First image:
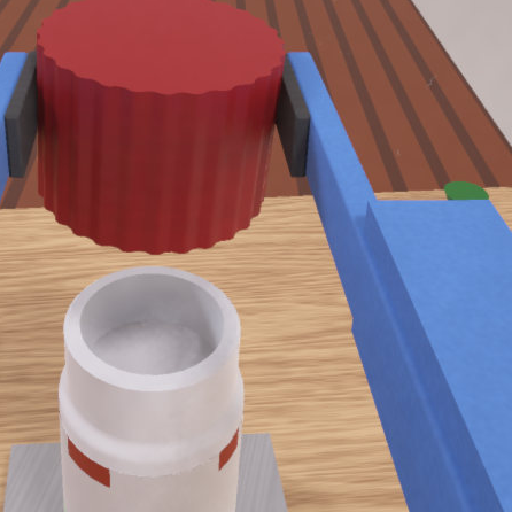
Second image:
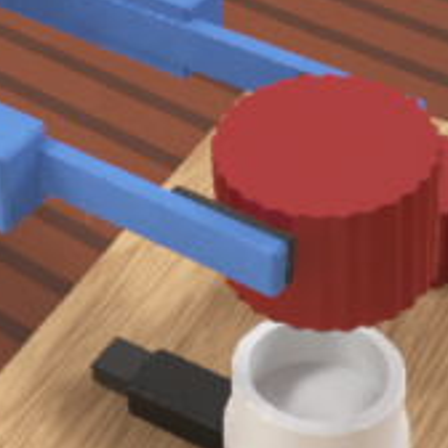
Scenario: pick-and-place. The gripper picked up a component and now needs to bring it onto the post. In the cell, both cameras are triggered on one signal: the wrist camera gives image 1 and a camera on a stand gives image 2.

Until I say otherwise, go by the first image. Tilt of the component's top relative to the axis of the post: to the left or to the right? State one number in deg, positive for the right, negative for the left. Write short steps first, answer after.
Leading end at (151, 181)
30 mm back along its center line: (161, 38)
If it were straight, that would be at (153, 36)
The difference has a component of 8.2 px to the right
At about 5.69 px/mm, that's 8.2 / 5.69 = 1.4 mm
Its top leans asin(1.4 / 30) = 3° that way, so its leading end points to the left
=> 3
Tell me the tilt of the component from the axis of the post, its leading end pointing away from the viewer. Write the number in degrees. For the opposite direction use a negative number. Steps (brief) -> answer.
Leading end at (151, 181)
30 mm back along its center line: (161, 38)
If it were straight, that would be at (153, 36)
The difference has a component of 2.1 px toward the viewer
At about 2.13 px/mm, that's 2.1 / 2.13 = 1.0 mm
Its top leans asin(1.0 / 30) = 2° that way, so its leading end points away from the viewer
=> 2
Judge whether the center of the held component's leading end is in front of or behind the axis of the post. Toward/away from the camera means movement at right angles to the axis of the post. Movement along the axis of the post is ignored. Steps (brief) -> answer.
The first image: leading end at (151, 181), post at (152, 320)
The second image: leading end at (327, 255), post at (317, 368)
Let g be the gap along the axis, d the offset away from the first image's camera, and s the offset to the right in the first image
s ≈ -0.5 mm
In the first image it looks 25.4 mm out along the axis: 0.75 g + 0.67 d = 25.4
In the second image it looks 23.0 mm out along the axis: 0.69 g - 0.35 d - 0.63 s = 23.0
Solving: g = 33.2 mm, d = 0.7 mm
=> behind
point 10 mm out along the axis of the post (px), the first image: (152, 281)
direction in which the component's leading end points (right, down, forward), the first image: [-0.06, 0.89, 0.44]
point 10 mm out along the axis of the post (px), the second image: (319, 335)
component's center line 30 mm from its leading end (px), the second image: (323, 144)
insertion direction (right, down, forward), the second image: [0.11, 0.79, 0.60]
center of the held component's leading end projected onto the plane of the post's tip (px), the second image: (323, 368)
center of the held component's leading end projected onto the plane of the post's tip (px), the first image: (149, 317)
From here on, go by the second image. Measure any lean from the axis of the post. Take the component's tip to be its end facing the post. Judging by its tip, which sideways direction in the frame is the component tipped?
Right
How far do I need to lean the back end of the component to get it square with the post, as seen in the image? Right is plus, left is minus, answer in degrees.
3°
